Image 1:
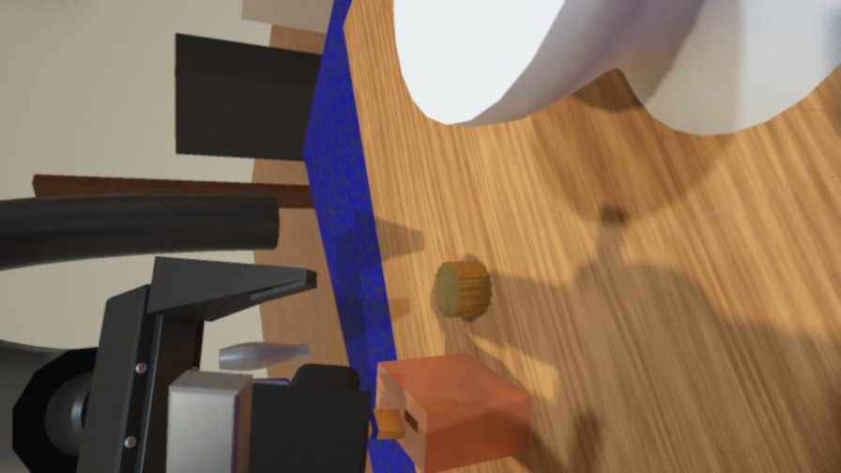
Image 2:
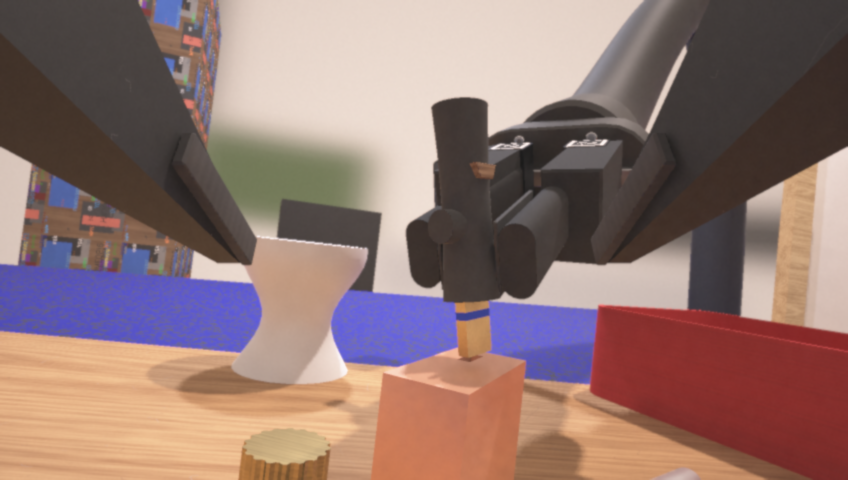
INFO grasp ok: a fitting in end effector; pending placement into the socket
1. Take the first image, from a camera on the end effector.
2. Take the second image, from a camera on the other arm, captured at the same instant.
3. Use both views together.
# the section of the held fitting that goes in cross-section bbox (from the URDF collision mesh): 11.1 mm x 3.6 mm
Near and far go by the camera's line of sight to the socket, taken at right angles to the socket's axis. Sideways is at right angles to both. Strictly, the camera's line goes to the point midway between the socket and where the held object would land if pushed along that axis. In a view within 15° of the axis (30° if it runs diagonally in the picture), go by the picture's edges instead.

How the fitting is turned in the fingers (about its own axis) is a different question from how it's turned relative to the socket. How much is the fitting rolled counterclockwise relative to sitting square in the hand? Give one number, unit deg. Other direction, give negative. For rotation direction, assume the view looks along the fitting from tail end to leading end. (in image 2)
-17
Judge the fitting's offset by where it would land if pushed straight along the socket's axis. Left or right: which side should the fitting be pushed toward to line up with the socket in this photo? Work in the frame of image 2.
left
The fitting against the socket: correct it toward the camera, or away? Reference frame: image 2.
away
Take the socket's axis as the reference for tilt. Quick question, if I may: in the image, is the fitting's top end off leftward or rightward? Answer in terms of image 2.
It is off 10° leftward.
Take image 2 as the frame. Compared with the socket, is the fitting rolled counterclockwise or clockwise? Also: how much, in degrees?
Clockwise, 17°
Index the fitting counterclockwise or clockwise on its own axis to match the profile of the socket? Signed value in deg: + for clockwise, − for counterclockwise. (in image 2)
-17
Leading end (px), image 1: (401, 424)
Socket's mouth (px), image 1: (410, 420)
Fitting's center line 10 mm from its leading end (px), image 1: (375, 423)
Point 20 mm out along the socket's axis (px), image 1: (357, 429)
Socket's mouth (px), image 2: (470, 357)
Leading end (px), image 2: (475, 353)
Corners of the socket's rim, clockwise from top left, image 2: (456, 359), (471, 353), (483, 356), (469, 362)
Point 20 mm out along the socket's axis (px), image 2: (477, 291)
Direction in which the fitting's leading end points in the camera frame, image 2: [0.06, 1.00, -0.03]
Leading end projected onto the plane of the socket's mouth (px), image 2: (474, 361)
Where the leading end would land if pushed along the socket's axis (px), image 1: (407, 423)
